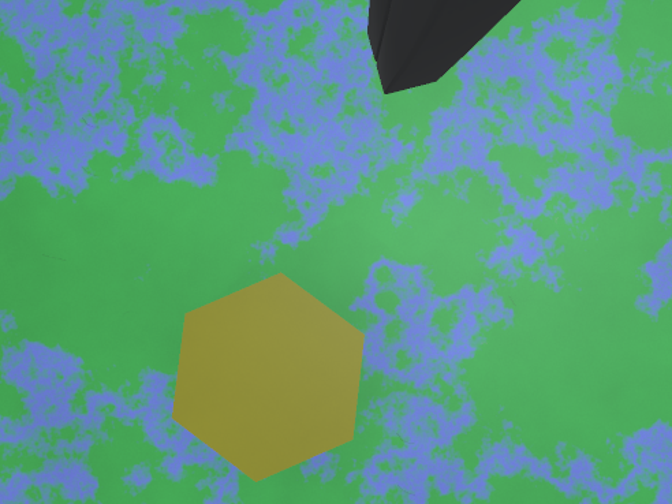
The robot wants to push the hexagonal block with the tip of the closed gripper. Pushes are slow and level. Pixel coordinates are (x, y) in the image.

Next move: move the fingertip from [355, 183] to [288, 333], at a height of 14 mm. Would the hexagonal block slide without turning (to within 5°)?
Yes.
